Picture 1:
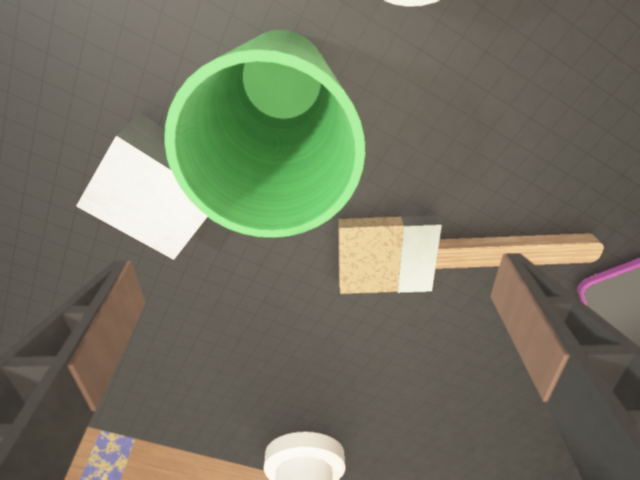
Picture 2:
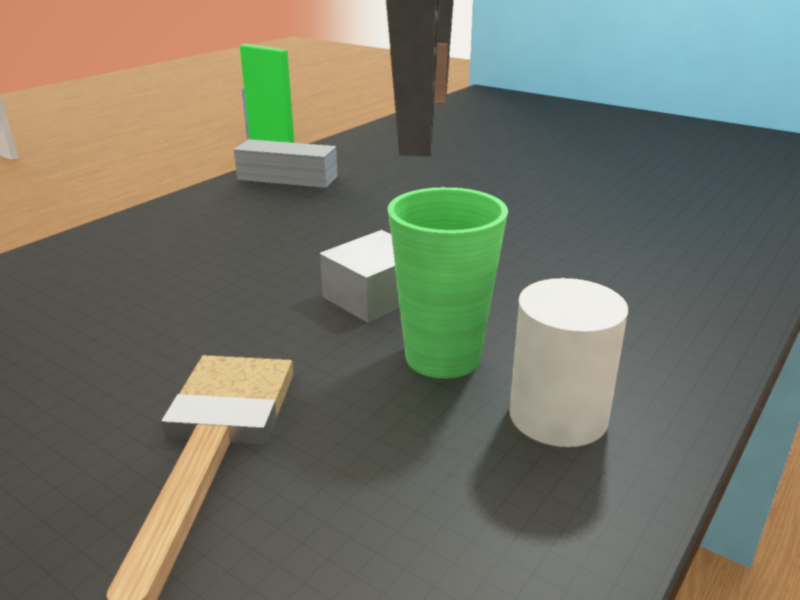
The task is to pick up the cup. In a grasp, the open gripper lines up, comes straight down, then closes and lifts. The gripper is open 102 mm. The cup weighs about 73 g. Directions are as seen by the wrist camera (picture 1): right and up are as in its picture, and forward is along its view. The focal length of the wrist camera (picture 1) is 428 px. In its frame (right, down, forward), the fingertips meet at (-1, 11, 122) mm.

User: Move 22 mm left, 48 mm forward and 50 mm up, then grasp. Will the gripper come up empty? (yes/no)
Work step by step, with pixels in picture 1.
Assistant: Open fingertips: (134, 146) and (390, 141)
Their height above the table: 100 mm
Way in: clear.
The fingers overlap it by 11 mm from their tips.
Width at the pads: 74 mm
Once gripped, the pads press on it head-on.
Weight: about 73 g
Center of mass: (276, 107), 5 mm horizontally from the middle of where it's gripped
The pads can hold that.
Answer: no
